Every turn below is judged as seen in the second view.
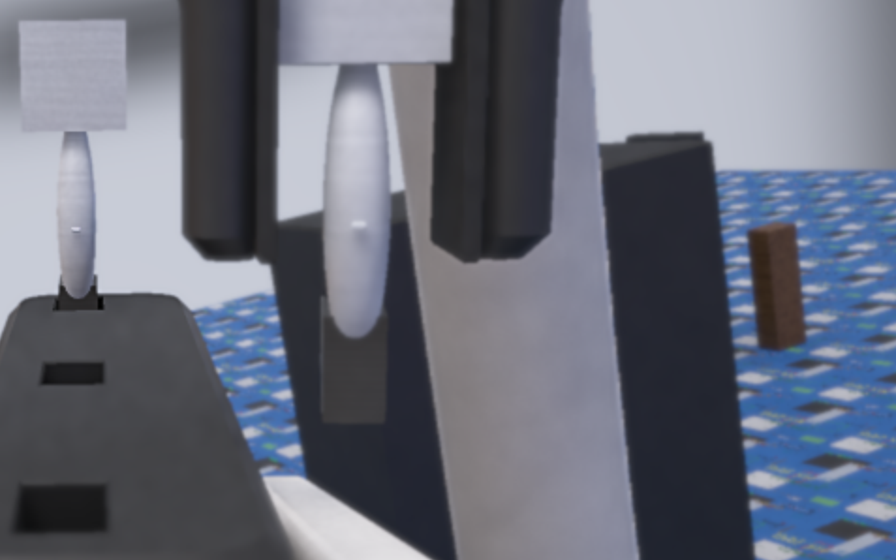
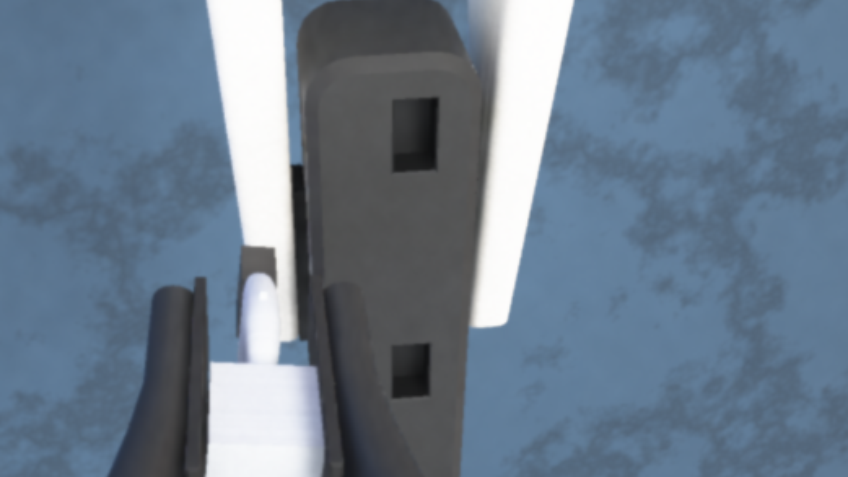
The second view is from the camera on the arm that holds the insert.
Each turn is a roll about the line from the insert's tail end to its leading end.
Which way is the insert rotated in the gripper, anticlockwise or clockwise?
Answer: clockwise
